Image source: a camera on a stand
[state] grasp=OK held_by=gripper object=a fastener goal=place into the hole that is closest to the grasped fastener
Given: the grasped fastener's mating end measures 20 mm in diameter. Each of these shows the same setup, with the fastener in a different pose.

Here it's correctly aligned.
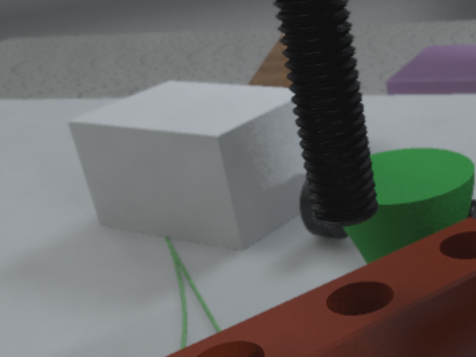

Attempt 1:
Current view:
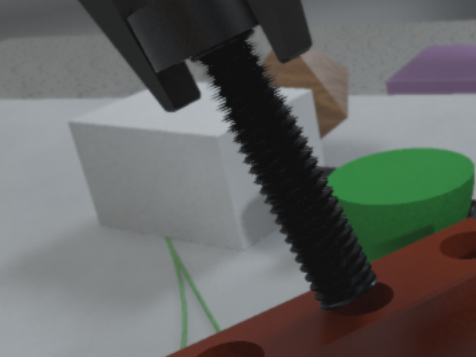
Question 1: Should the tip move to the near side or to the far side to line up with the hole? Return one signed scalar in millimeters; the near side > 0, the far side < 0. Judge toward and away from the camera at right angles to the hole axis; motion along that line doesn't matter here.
-5.4
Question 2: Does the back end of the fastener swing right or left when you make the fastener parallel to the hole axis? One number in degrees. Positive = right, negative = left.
16.5
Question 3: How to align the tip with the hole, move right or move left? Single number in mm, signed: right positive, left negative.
3.0
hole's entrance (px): (360, 297)
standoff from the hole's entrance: 4.9 mm

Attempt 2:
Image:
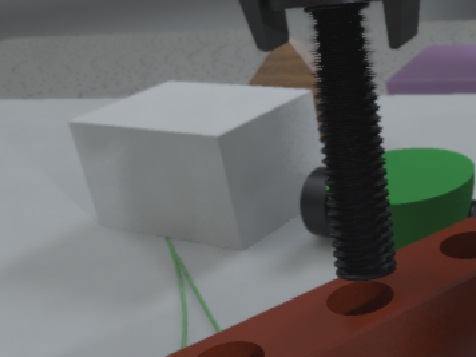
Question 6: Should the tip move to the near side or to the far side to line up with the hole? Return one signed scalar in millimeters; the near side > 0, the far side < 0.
5.6
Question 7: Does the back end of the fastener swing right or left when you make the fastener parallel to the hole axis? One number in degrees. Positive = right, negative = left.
-2.6
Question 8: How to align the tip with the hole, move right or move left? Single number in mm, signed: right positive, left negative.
-3.2
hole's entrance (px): (360, 297)
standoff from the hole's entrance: 5.6 mm

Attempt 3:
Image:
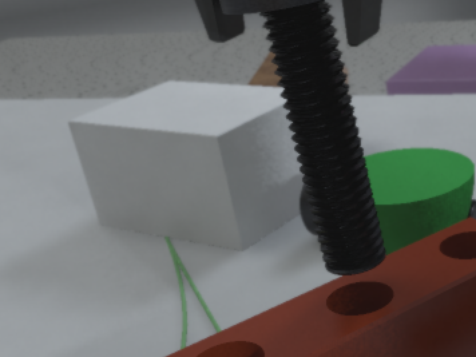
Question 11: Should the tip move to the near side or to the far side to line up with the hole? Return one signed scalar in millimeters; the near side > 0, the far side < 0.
5.1
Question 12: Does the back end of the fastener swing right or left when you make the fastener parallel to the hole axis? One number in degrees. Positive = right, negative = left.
3.8
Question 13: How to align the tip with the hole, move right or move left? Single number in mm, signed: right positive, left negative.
-0.6
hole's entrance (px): (360, 297)
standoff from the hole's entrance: 10.0 mm

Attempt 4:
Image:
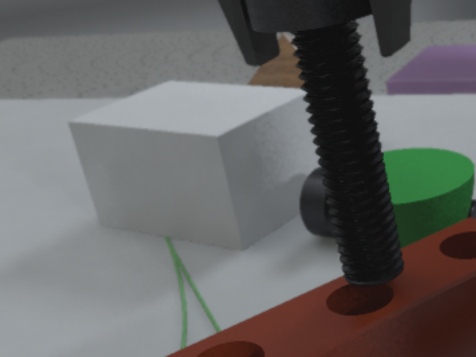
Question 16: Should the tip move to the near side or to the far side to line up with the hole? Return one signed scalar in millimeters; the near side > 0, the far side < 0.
7.2
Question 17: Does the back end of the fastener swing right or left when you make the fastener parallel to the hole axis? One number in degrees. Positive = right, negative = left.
2.6
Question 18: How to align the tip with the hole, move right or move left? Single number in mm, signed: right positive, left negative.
-5.6
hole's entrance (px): (360, 297)
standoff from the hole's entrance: 4.1 mm

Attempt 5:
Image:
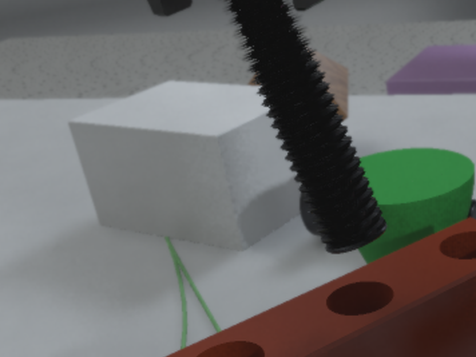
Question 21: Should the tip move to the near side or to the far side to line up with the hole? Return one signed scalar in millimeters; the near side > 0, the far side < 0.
-5.9
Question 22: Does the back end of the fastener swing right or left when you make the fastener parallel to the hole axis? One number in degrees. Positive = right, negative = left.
13.1
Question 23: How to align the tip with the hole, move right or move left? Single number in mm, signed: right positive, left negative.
-2.0
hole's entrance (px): (360, 297)
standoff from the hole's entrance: 22.6 mm

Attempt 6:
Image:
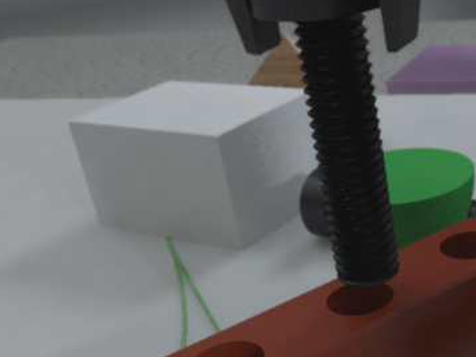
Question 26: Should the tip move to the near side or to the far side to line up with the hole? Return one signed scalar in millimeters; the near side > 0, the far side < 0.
0.5
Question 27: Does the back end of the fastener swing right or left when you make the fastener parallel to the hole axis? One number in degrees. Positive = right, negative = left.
0.0
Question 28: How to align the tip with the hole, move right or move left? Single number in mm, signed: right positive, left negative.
-3.8
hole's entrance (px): (360, 297)
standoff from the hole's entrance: 7.8 mm
